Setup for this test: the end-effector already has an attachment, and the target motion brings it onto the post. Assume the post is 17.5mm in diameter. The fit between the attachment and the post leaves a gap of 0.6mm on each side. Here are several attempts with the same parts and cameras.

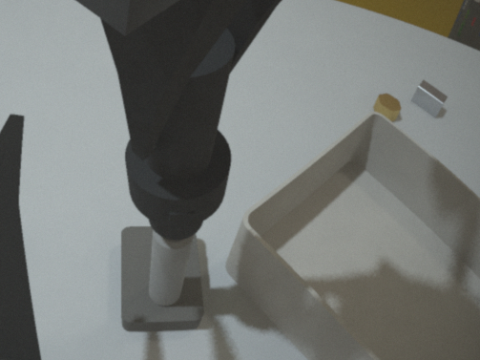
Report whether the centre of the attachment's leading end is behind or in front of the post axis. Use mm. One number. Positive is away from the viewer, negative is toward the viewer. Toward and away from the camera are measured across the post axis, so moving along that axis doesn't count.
0.1

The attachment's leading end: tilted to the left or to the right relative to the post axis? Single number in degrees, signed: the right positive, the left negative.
3

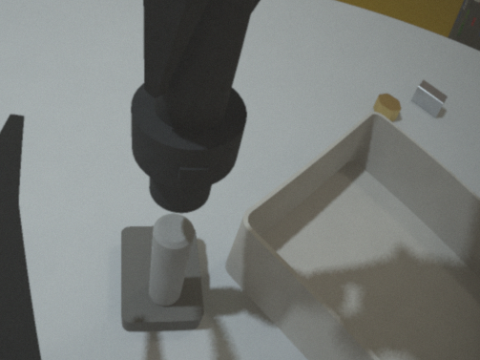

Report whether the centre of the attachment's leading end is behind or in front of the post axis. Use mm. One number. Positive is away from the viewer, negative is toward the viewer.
0.0

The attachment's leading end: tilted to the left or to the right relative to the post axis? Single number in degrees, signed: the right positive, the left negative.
0

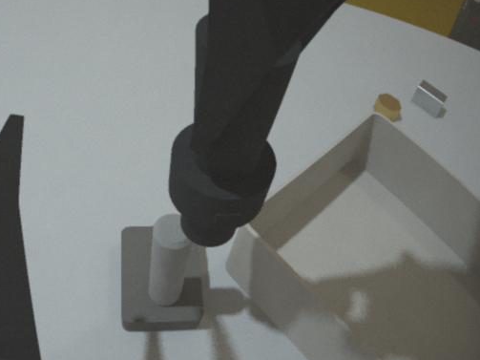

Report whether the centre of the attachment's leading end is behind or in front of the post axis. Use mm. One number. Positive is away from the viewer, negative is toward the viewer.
-1.2

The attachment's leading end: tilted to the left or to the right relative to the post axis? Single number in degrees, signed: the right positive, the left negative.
0

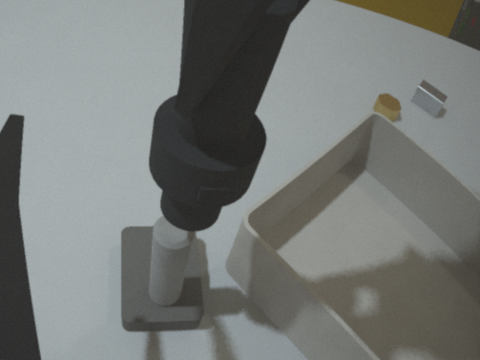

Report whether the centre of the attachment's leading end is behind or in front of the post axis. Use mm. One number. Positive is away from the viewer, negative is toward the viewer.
-4.1

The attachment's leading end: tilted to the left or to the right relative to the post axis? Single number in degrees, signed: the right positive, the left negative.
-3

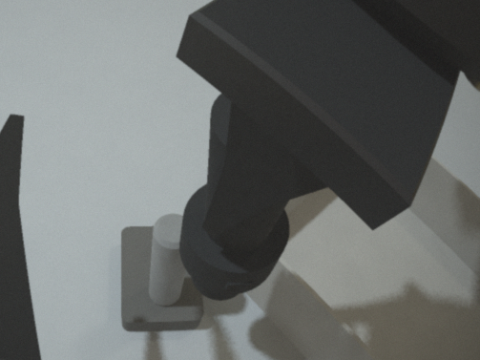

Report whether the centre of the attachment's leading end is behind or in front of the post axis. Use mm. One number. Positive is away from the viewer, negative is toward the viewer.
-16.2

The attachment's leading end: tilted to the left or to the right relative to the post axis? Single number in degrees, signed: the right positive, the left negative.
1

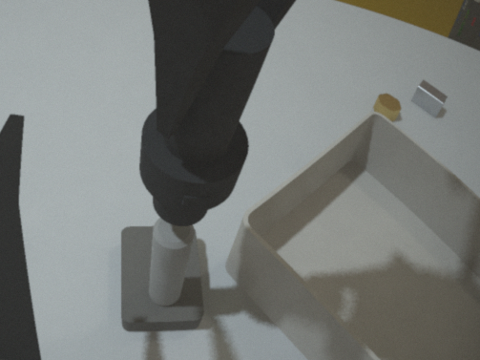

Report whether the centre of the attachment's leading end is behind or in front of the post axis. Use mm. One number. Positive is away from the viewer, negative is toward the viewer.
3.2

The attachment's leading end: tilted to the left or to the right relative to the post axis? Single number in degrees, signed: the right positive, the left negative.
-3

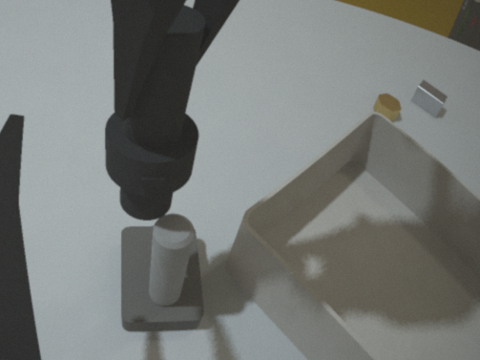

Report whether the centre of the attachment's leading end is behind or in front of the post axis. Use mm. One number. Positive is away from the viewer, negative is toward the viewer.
12.1

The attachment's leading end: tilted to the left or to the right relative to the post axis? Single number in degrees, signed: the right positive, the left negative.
-2

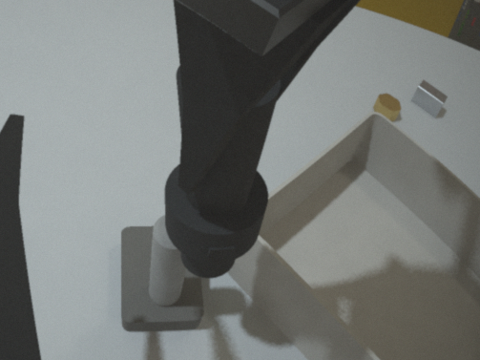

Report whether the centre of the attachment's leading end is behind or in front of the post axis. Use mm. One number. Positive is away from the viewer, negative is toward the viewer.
-9.2

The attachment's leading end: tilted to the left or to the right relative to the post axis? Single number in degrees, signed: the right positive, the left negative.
4
